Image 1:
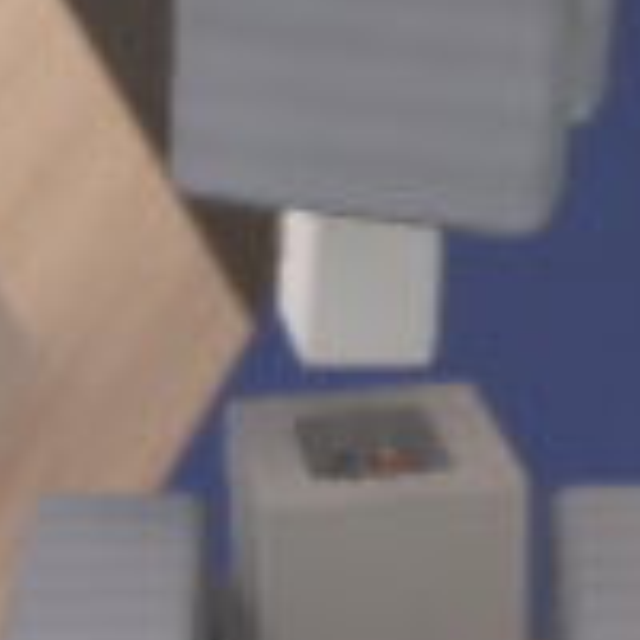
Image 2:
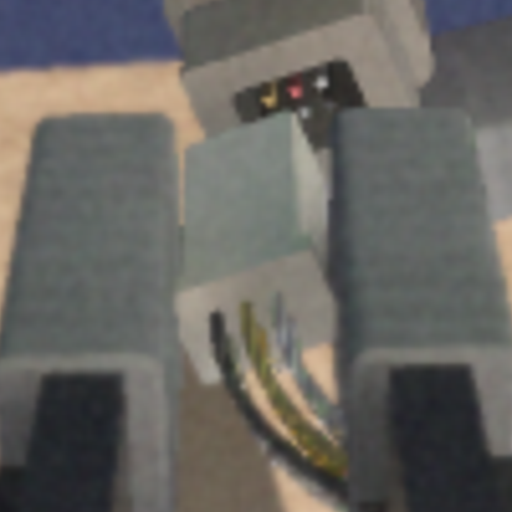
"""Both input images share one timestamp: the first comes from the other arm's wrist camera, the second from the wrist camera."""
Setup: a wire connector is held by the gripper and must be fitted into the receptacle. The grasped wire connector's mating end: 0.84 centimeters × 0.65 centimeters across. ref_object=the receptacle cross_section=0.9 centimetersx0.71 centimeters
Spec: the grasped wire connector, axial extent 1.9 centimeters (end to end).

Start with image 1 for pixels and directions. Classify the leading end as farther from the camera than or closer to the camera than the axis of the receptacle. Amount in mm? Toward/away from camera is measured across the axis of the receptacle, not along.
3.9 mm farther
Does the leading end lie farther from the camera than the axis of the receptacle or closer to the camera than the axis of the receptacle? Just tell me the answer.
Farther
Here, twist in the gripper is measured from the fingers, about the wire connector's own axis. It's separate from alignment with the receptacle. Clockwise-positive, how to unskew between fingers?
+21°
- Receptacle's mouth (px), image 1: (369, 442)
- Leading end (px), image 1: (354, 336)
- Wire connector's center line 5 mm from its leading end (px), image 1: (360, 242)
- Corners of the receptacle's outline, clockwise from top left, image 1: (286, 416), (423, 404), (458, 469), (311, 482)
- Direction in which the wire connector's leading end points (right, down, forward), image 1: [-0.08, 0.93, 0.36]
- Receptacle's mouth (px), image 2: (304, 113)
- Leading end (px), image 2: (253, 163)
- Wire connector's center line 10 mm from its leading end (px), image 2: (254, 238)
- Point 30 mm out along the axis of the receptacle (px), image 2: (320, 394)
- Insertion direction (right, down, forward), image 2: [-0.03, -0.51, 0.86]
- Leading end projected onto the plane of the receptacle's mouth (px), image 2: (252, 130)
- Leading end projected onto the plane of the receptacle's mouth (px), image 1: (356, 414)
